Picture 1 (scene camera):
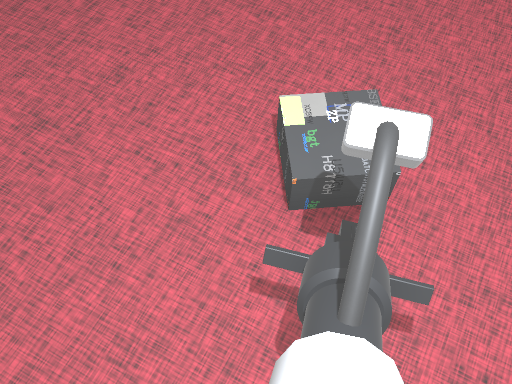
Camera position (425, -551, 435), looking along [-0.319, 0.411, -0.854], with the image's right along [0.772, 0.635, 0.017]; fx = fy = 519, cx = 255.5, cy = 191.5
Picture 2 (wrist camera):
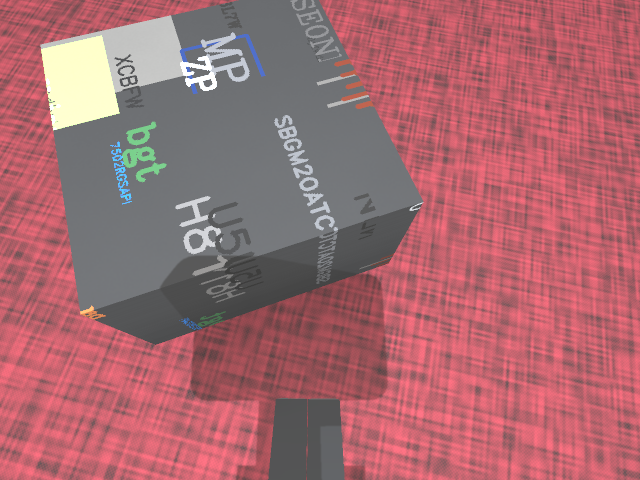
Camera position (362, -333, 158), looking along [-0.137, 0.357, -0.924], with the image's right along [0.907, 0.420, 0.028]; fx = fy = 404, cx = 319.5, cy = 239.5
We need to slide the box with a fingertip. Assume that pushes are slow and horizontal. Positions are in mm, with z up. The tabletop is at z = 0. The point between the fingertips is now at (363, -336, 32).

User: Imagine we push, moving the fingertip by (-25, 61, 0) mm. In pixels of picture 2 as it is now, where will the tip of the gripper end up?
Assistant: (317, 211)

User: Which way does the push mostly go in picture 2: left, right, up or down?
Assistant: up

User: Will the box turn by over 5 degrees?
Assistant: Yes.

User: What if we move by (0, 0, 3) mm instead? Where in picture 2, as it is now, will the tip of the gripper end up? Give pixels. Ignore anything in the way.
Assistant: (307, 419)
